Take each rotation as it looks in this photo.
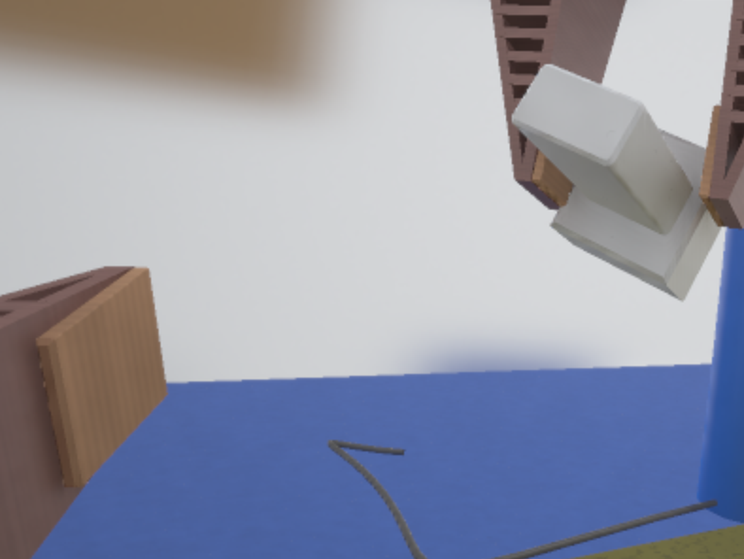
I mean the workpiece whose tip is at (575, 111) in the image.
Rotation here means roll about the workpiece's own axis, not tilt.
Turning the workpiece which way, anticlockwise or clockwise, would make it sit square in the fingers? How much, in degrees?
19.0° anticlockwise
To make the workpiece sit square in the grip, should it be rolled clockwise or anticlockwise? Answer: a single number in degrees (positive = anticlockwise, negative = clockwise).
+19.0
